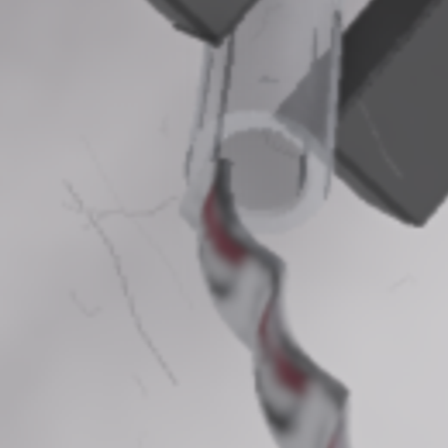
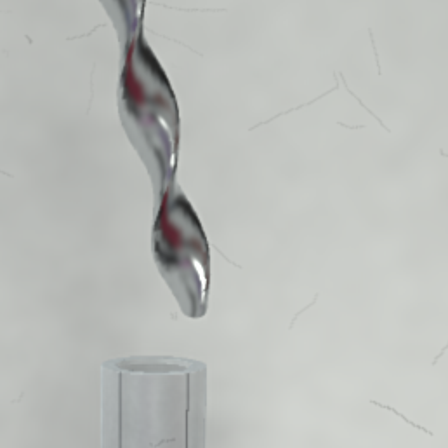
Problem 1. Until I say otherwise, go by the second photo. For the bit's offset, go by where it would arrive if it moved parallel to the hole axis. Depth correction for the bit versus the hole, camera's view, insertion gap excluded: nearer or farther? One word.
nearer
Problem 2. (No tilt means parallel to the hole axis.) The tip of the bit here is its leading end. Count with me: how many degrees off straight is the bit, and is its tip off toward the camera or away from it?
14 degrees, away from the camera.
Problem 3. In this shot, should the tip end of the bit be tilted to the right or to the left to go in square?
It should be tilted to the left.
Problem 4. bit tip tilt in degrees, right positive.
13
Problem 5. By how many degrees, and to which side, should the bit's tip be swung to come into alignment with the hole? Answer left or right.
13 degrees, left
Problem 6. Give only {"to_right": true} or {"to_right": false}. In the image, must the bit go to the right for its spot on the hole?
{"to_right": false}
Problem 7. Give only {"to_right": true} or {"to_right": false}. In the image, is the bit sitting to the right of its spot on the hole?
{"to_right": true}
